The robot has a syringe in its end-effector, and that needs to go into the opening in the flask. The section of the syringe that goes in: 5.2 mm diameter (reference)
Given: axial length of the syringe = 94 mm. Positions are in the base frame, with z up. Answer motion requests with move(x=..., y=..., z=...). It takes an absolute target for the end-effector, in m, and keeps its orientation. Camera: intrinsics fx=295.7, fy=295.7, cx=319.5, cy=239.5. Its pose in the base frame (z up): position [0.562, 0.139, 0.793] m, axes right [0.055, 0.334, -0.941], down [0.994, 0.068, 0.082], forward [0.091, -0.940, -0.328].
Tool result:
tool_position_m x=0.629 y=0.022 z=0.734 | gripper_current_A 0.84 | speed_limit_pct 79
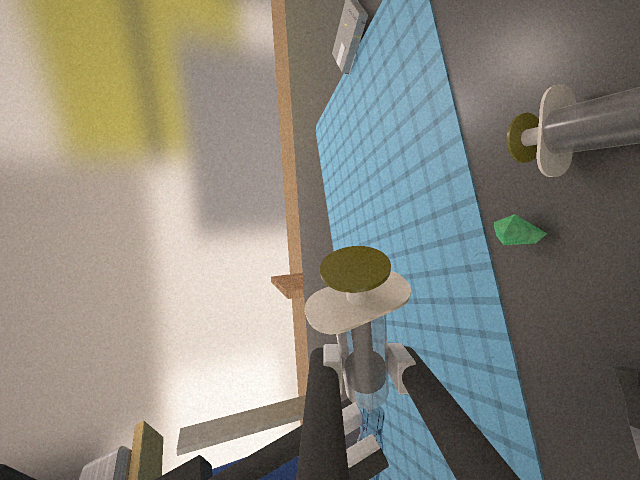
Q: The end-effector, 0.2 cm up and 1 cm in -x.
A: move(x=0.619, y=0.022, z=0.736)
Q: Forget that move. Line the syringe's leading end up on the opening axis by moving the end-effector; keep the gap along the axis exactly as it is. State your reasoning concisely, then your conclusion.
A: Now at x=0.629 y=0.022 z=0.734
Move by x=0.001 y=0.002 z=-0.001
x: 0.629 + 0.001 = 0.630
y: 0.022 + 0.002 = 0.024
z: 0.734 - 0.001 = 0.733
=> move(x=0.630, y=0.024, z=0.733)
